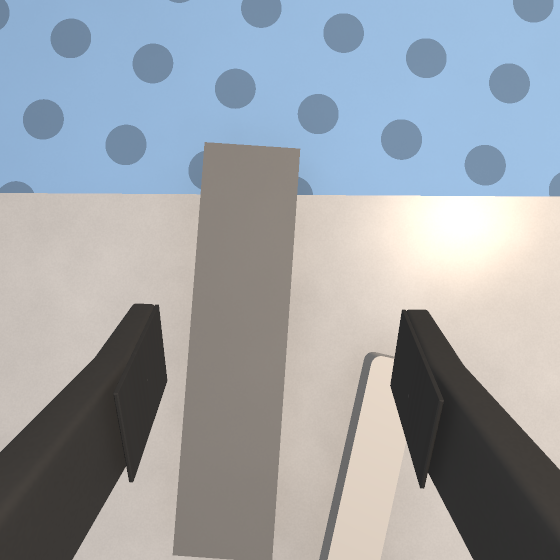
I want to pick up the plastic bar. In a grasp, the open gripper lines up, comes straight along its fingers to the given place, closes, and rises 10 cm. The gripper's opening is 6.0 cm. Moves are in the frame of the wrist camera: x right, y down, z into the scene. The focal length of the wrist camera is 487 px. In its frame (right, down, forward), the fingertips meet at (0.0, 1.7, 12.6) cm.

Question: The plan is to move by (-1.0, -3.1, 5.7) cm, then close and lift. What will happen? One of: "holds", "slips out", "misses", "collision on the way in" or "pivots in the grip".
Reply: holds
